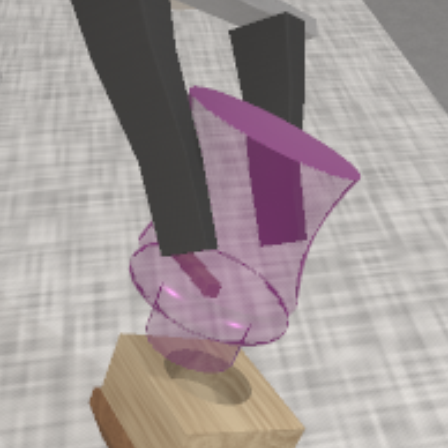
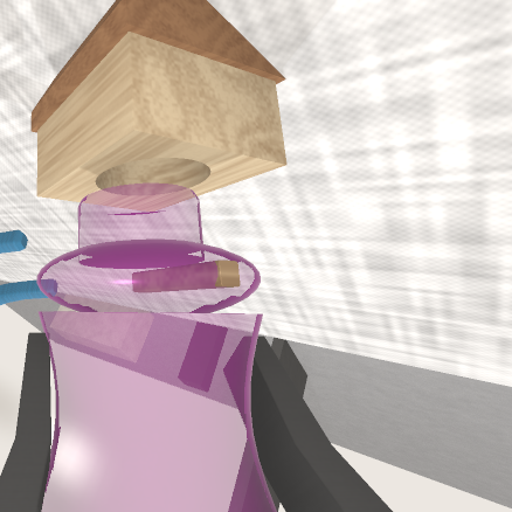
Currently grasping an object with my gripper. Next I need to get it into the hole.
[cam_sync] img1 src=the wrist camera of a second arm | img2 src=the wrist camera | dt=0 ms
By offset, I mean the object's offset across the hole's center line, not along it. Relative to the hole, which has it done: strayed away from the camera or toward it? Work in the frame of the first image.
toward

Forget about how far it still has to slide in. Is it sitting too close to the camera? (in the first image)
Yes
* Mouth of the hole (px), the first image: (209, 376)
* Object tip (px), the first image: (189, 346)
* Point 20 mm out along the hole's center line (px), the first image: (230, 328)
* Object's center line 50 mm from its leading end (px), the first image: (247, 208)
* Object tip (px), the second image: (135, 201)
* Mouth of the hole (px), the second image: (150, 179)
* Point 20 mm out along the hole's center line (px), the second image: (154, 247)
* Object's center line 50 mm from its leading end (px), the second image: (146, 402)
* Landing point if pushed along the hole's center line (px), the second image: (134, 169)
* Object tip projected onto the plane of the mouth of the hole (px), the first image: (181, 367)
